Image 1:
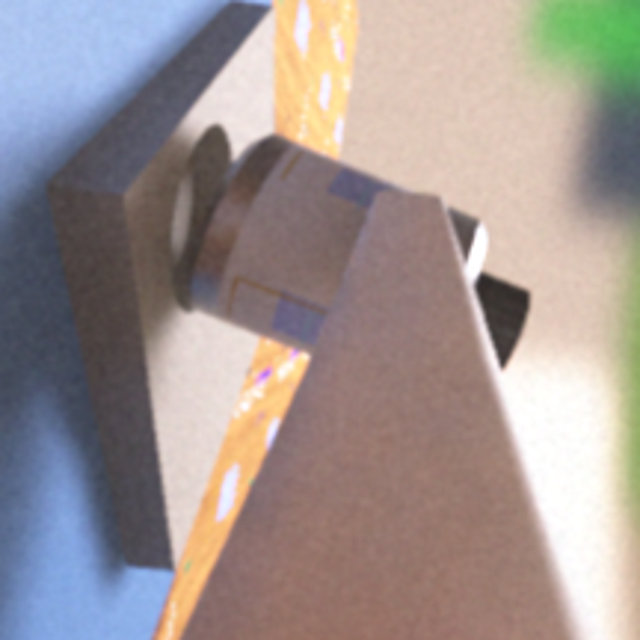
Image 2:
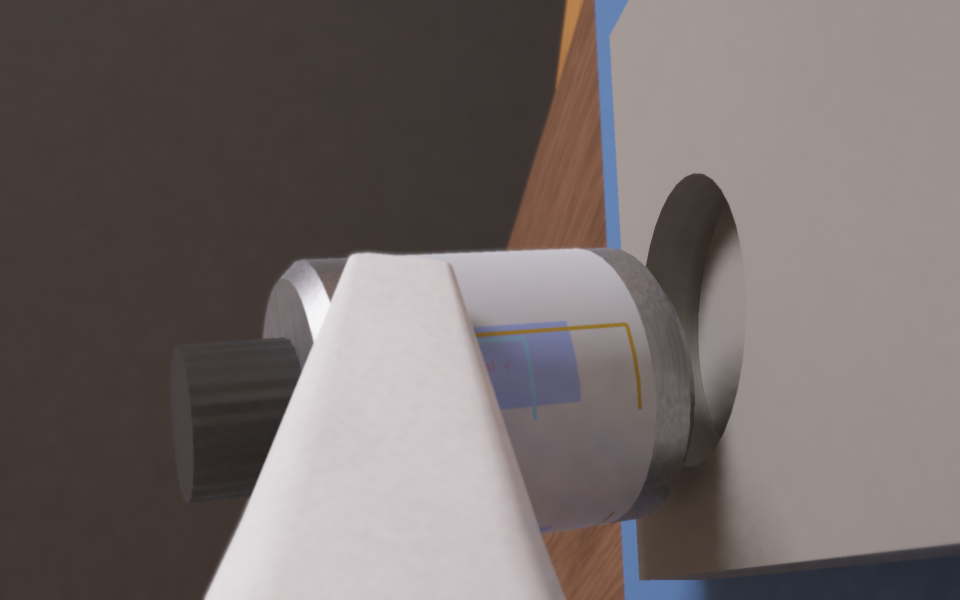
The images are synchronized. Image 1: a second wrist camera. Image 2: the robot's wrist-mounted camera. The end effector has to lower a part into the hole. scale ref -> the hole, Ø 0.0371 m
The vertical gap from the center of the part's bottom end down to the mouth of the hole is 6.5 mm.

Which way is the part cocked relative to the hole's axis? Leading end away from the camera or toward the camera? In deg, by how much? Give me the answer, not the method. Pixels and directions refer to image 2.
Away, 14°
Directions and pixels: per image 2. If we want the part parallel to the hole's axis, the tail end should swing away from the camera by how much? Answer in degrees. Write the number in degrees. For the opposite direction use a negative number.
14
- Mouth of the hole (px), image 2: (686, 319)
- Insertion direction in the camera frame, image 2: [0.99, 0.04, 0.15]
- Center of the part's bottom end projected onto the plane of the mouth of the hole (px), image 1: (192, 212)
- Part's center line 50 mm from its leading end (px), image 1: (481, 321)
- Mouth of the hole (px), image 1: (206, 218)
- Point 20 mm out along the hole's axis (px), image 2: (532, 314)
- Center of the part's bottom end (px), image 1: (229, 217)
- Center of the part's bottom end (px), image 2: (625, 381)
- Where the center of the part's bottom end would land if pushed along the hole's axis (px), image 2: (673, 382)
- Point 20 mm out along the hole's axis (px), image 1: (309, 232)
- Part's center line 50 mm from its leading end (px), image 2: (237, 418)
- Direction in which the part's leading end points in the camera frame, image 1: [-0.92, -0.39, -0.06]
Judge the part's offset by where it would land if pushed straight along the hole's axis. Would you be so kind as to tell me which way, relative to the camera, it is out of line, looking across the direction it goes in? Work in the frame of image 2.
Away from the camera
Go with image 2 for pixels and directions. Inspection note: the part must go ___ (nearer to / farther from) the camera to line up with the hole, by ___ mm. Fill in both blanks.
Nearer to, 4.1 mm
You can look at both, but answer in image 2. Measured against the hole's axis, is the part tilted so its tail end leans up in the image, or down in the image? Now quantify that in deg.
Down, 6°
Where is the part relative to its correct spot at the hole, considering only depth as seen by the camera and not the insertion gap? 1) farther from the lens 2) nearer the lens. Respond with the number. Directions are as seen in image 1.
2
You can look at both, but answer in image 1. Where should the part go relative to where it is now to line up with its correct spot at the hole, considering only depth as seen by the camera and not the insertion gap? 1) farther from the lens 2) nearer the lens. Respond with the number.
1
